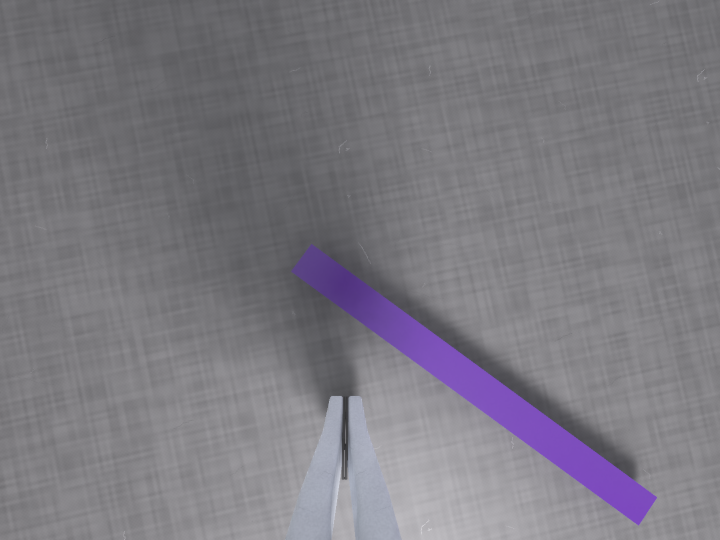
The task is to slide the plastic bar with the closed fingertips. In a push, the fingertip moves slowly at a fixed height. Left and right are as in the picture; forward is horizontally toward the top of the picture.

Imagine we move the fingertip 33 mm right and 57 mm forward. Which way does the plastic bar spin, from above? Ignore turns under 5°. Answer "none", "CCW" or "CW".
CW
